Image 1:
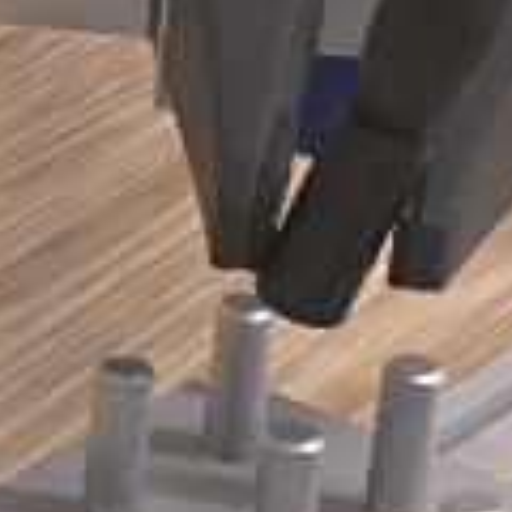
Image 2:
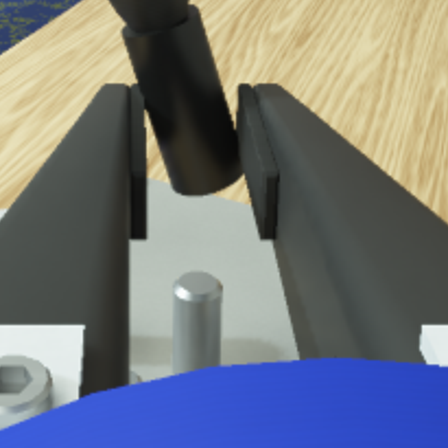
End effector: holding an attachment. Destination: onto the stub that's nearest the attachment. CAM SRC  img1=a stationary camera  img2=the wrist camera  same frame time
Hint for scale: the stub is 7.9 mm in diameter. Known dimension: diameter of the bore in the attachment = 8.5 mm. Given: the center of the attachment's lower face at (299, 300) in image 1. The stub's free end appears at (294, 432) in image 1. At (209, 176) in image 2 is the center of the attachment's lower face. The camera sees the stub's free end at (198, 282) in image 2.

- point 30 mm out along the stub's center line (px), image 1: (323, 208)
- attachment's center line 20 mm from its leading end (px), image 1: (368, 161)
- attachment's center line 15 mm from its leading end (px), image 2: (181, 88)
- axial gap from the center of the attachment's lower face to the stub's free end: 0.0181 m
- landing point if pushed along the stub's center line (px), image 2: (206, 279)
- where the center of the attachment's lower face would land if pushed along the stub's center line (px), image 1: (282, 433)
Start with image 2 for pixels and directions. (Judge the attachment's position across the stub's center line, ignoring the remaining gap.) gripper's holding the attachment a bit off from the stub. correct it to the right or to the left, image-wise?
to the left
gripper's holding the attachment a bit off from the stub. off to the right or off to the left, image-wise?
to the right
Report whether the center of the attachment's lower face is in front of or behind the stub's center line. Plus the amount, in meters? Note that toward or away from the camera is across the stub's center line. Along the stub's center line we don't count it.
0.0010 m behind
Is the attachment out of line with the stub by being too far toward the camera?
No
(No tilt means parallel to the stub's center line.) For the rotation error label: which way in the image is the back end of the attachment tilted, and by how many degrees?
Left, 17°
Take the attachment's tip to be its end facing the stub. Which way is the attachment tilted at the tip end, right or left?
Right
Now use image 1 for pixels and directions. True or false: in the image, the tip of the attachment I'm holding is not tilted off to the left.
False
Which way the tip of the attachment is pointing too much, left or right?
It points too much to the left.
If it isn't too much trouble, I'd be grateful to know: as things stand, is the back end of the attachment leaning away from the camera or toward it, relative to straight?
Toward
